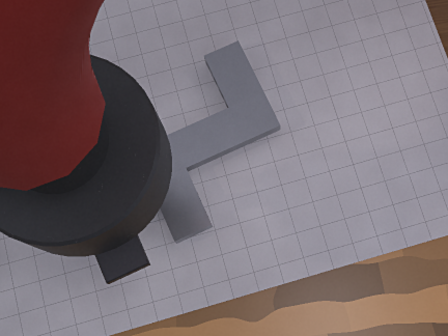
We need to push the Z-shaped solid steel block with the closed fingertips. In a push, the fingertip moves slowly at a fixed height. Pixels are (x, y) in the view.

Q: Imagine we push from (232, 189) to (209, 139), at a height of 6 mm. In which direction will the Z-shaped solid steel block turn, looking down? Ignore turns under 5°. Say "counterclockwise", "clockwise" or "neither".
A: neither
